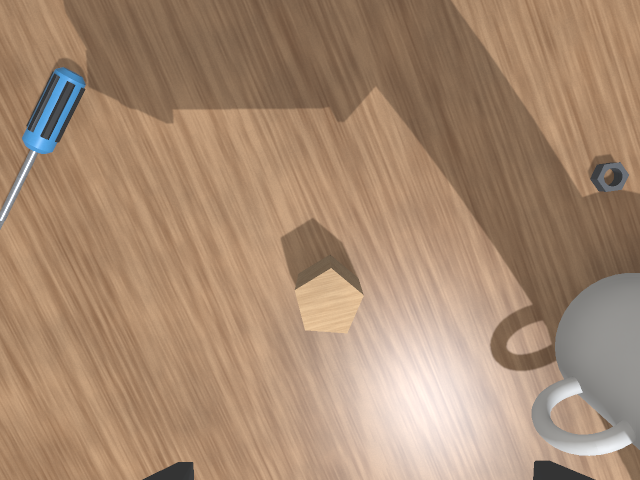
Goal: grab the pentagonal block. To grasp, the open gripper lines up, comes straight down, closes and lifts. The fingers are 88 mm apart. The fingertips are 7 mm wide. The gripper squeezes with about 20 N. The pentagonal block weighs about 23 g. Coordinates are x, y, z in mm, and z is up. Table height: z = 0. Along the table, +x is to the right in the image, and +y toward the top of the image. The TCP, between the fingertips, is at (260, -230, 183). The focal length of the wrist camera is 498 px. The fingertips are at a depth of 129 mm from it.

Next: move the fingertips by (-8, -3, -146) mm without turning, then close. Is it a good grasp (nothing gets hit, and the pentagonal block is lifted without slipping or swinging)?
Yes.
